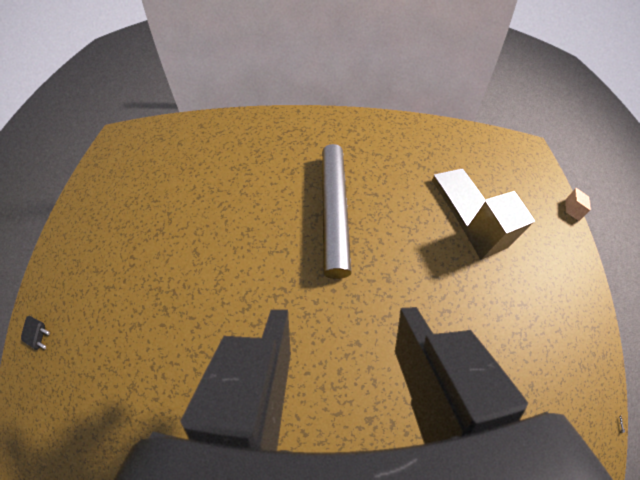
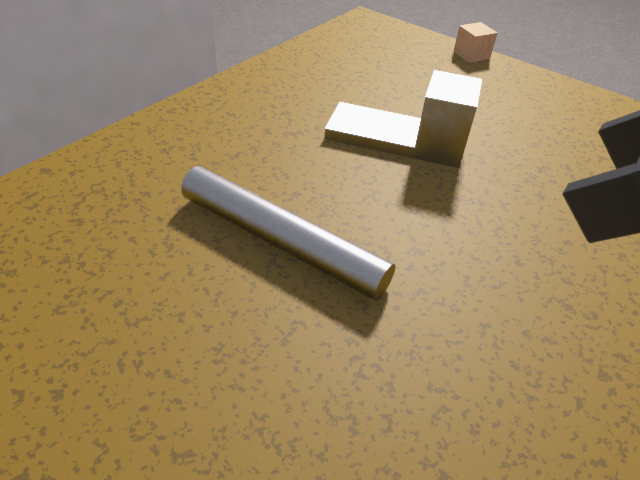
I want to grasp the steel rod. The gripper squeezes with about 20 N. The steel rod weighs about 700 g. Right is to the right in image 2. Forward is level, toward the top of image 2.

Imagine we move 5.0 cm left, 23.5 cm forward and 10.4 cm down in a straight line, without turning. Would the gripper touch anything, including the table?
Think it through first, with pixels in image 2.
Path of the gripper's tip: [594, 179] to [387, 104]
Height above the table: 13.9 cm to 3.5 cm
After 20.4 cm, a finger hits the stepped solid steel block at [430, 97].
Answer: Yes
